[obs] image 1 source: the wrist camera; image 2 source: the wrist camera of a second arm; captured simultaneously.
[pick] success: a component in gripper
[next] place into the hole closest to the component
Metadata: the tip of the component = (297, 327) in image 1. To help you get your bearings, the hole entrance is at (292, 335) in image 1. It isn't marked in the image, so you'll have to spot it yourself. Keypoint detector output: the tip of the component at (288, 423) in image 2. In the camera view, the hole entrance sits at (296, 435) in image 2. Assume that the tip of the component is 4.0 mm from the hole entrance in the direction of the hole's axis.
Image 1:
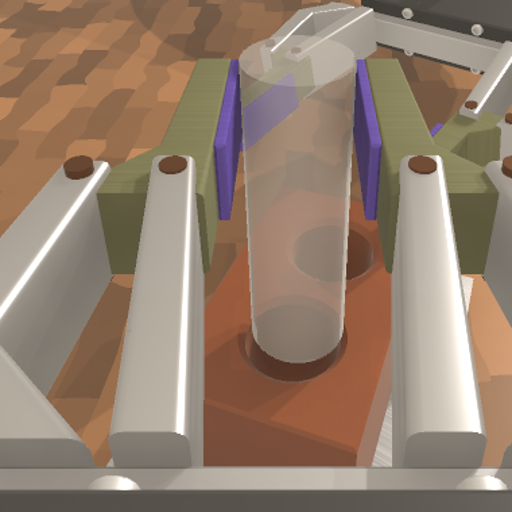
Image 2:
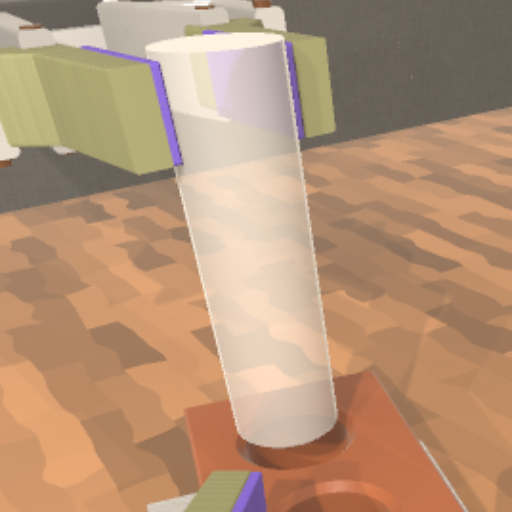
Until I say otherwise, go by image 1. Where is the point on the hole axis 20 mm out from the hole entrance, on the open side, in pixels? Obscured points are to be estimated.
(292, 284)

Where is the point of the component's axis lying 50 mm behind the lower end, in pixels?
(297, 182)

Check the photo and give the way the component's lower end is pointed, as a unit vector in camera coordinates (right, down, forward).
[0.00, 0.87, 0.50]

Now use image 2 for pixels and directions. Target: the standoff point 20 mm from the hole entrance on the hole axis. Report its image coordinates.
(283, 365)

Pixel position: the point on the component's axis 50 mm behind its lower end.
(249, 223)

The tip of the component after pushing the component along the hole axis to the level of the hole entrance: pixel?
(290, 436)

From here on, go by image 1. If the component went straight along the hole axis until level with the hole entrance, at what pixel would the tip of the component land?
(297, 337)

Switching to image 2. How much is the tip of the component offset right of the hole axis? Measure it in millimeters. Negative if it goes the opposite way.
-2

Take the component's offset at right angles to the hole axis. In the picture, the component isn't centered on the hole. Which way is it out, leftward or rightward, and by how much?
Leftward, 2 mm

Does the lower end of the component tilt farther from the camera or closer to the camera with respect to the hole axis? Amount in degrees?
0°

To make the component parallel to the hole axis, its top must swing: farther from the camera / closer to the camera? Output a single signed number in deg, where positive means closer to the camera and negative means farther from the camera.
0
